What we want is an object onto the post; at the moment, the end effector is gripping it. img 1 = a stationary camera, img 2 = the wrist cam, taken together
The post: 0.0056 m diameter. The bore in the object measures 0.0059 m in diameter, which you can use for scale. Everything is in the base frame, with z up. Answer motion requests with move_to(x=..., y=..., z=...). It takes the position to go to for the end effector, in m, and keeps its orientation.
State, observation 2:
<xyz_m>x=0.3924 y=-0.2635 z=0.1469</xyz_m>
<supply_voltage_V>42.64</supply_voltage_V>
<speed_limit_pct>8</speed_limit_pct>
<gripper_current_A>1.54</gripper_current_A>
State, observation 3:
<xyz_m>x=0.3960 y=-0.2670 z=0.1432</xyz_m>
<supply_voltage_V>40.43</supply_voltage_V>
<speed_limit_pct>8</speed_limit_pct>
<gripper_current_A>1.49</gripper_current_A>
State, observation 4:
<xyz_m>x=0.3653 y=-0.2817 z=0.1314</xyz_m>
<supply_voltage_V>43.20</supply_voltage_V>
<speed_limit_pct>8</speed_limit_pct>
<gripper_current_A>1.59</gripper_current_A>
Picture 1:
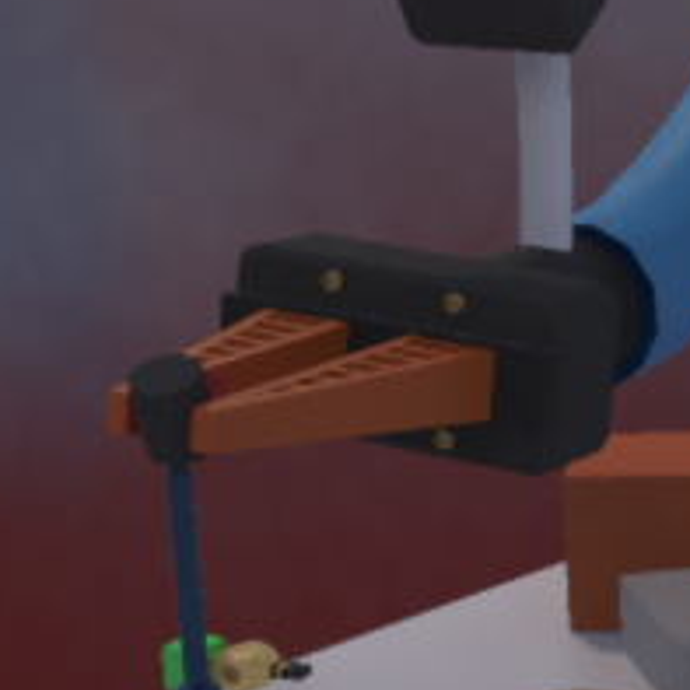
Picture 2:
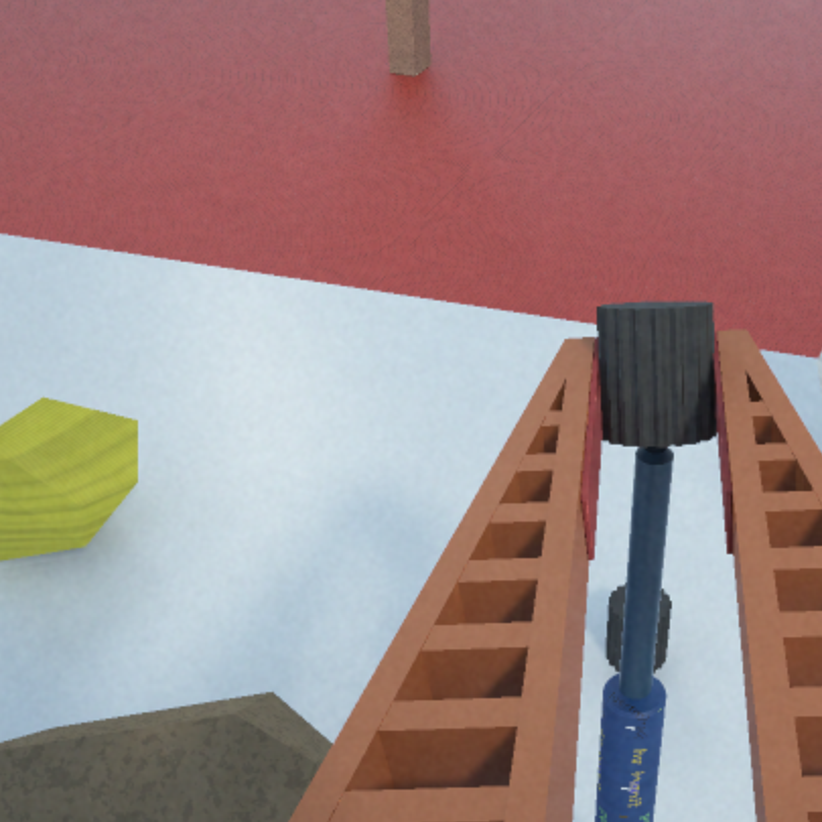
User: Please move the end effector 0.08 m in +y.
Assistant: move_to(x=0.3653, y=-0.2017, z=0.1314)
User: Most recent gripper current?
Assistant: 1.59 A
